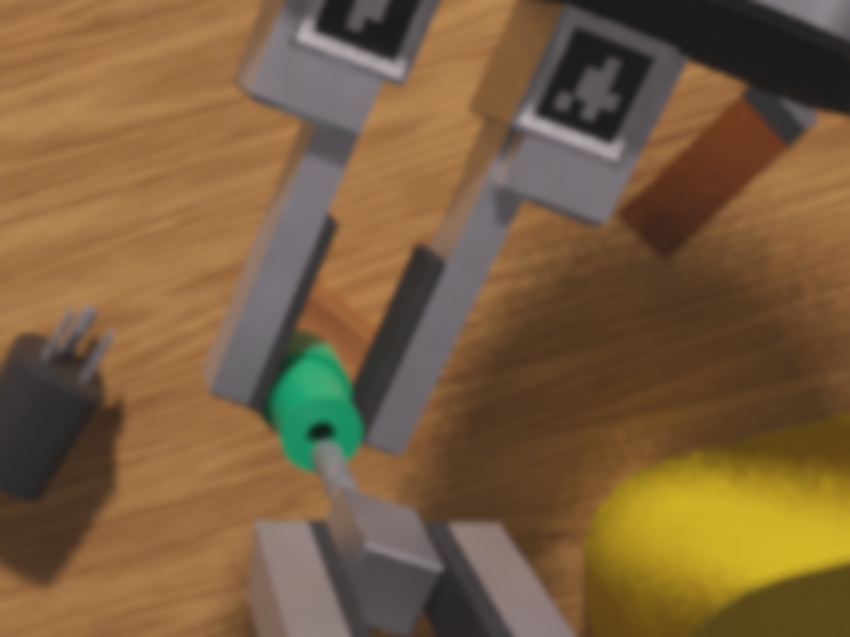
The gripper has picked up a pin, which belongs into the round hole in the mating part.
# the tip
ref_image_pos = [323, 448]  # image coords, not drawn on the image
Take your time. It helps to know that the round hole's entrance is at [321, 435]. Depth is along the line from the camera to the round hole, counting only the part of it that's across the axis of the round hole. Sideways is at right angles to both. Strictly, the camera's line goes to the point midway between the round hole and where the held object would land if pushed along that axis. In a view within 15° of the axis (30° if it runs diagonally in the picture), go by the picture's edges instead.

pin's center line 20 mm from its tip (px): [349, 507]
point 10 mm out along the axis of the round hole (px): [333, 462]
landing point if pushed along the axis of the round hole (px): [320, 442]
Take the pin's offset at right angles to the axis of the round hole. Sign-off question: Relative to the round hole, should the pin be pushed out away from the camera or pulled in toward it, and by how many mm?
In toward the camera, 1 mm
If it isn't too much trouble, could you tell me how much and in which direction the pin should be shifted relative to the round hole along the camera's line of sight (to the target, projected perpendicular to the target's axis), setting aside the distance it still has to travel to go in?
1 mm toward the camera
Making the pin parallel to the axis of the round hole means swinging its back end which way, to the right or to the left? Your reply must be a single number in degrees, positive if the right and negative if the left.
0
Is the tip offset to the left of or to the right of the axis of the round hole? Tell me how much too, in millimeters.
1 mm left
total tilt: 0°
